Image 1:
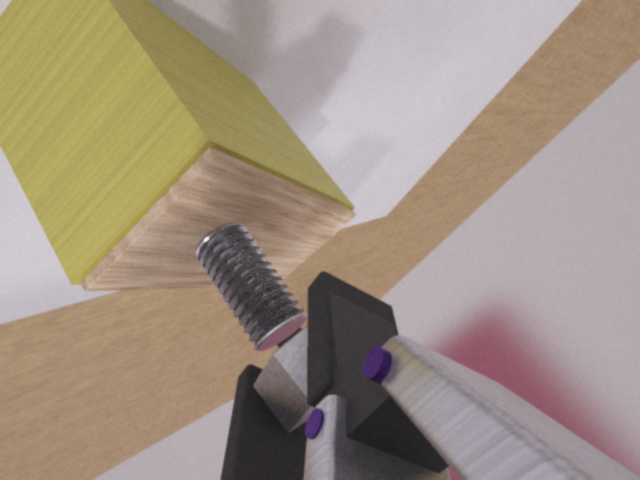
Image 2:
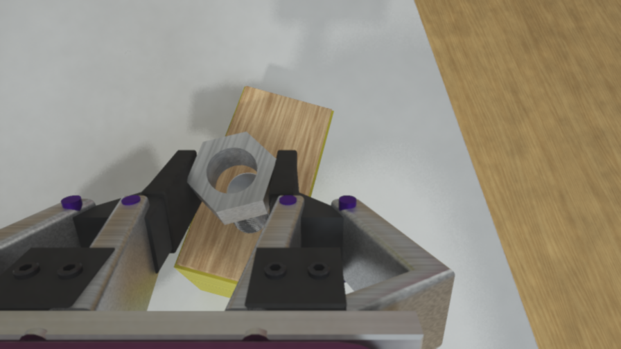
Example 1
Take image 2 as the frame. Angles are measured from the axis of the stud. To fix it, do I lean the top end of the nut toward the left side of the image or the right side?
Right side
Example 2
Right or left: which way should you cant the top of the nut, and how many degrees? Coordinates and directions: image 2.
Right, 6 degrees
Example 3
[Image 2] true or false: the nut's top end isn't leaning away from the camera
false
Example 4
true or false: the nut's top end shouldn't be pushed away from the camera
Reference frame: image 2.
true
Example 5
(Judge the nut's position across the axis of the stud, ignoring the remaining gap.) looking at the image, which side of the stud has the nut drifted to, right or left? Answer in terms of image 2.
left
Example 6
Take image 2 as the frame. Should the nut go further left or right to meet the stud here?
right
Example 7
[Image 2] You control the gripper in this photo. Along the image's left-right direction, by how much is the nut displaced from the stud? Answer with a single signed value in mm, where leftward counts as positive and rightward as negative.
+2.9 mm
